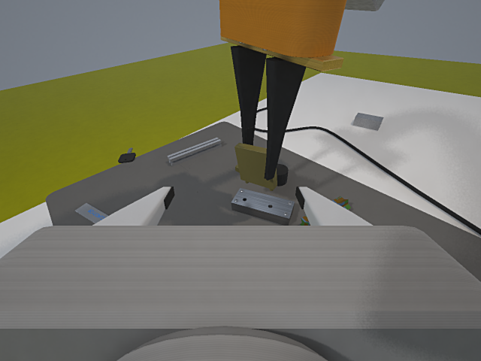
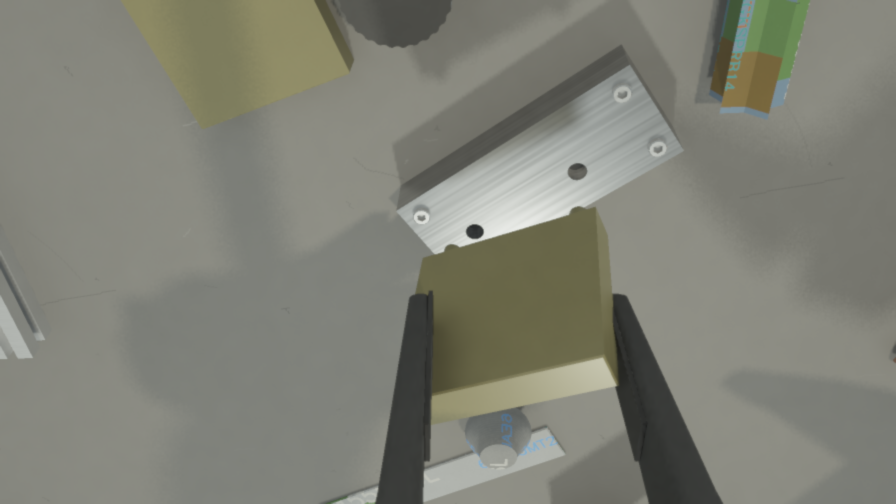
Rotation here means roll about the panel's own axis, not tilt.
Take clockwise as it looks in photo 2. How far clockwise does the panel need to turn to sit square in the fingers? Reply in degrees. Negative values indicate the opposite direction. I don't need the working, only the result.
+25.3
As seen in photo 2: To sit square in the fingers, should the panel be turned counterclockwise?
No
